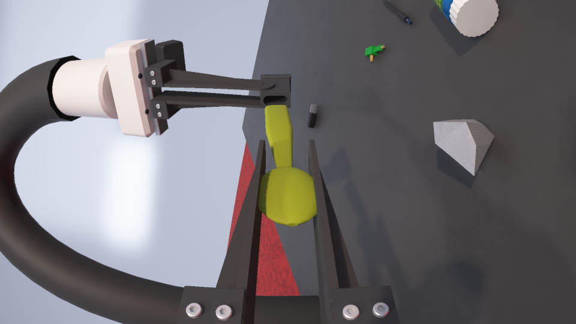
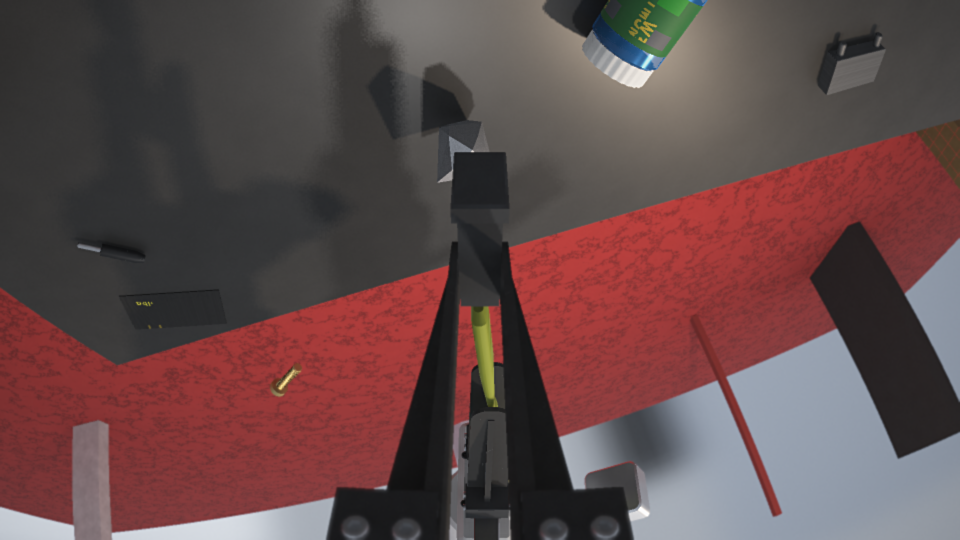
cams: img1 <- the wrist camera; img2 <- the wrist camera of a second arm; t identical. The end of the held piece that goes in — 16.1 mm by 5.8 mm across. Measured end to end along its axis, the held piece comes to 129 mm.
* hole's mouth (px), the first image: (275, 100)
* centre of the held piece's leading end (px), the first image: (276, 107)
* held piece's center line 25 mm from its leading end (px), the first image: (277, 119)
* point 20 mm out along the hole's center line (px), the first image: (275, 111)
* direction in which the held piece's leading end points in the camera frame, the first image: [-0.08, -0.48, 0.87]
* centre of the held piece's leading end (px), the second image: (478, 301)
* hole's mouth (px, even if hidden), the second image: (479, 279)
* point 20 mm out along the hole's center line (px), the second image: (479, 316)
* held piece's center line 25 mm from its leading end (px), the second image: (483, 339)
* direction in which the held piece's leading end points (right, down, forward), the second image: [-0.07, -0.64, -0.77]
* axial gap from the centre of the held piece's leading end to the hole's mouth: 11.6 mm
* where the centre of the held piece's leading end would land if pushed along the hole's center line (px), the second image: (478, 278)
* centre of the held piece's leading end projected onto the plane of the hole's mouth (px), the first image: (276, 101)
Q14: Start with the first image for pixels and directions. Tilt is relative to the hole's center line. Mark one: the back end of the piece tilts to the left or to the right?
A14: right
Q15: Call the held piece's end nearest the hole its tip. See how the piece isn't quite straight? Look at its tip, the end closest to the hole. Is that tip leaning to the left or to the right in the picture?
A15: Left
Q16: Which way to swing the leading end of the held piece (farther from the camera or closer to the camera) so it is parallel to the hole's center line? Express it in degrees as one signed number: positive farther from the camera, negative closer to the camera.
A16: -4
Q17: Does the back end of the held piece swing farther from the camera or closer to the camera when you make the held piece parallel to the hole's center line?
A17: farther
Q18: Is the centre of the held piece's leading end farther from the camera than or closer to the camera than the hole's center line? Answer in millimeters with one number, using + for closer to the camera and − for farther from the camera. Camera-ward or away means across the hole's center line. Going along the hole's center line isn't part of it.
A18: -0.5
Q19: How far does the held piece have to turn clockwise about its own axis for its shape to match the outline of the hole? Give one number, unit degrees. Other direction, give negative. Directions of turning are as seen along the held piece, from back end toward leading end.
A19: 0
